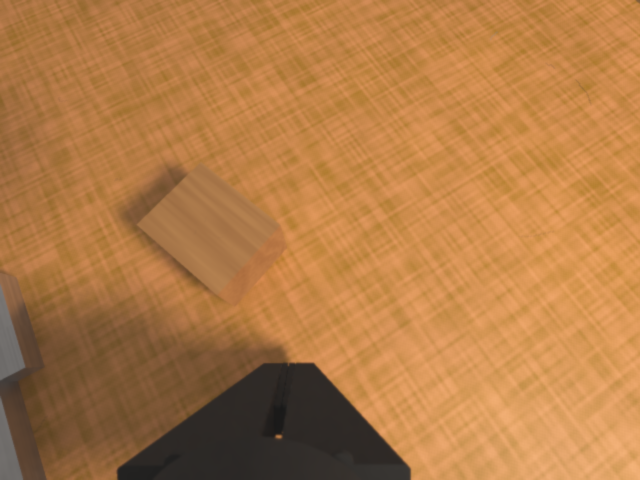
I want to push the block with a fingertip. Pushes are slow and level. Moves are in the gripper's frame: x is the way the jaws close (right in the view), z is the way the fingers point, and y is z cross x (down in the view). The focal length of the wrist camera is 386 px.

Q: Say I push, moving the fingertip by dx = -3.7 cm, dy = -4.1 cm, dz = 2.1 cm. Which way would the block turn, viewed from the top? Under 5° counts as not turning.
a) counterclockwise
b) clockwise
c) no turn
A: b
